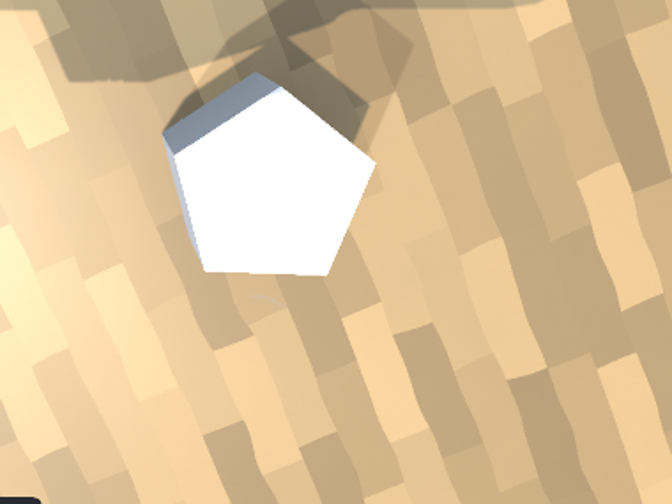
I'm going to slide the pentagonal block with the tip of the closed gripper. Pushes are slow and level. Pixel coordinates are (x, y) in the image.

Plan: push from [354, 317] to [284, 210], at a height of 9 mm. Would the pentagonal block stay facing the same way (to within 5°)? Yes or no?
Yes
